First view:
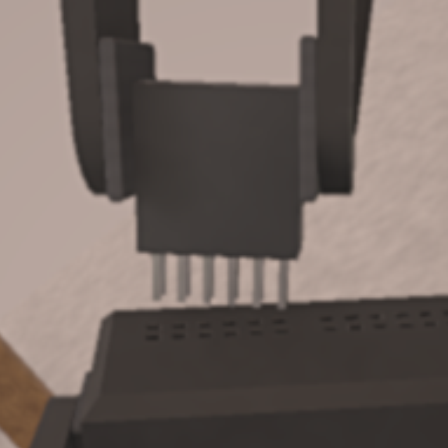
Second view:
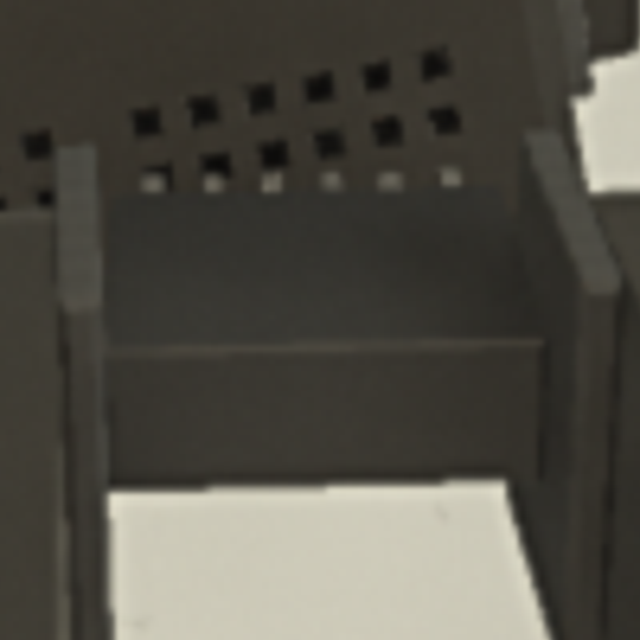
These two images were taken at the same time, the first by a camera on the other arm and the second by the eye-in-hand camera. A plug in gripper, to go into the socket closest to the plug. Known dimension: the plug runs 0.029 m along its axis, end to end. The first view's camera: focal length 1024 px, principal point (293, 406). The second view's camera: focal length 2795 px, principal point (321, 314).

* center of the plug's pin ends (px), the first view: (221, 300)
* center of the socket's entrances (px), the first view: (217, 328)
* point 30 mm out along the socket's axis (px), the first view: (205, 105)
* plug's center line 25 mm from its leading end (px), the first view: (221, 116)
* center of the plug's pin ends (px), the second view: (301, 209)
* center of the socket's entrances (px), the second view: (295, 122)
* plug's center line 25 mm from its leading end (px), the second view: (322, 384)
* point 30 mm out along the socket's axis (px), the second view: (338, 244)
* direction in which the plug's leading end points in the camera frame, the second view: [-0.05, -0.39, 0.92]
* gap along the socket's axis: 2.1 mm
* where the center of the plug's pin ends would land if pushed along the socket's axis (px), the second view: (298, 201)
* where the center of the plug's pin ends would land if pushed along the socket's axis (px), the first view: (221, 314)

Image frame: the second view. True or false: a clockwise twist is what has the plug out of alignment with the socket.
True

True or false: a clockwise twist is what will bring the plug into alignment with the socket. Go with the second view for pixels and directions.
False

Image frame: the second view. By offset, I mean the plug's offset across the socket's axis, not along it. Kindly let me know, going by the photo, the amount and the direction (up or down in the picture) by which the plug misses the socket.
Down, 4.8 mm

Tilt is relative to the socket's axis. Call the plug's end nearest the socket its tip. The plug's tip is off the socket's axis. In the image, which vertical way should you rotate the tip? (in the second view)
Down

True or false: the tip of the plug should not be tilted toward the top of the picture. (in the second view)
True

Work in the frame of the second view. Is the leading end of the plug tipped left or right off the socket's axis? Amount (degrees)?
right, 2°

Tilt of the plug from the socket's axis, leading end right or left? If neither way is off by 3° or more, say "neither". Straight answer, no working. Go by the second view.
neither

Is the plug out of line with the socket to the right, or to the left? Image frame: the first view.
right

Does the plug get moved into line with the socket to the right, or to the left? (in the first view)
left
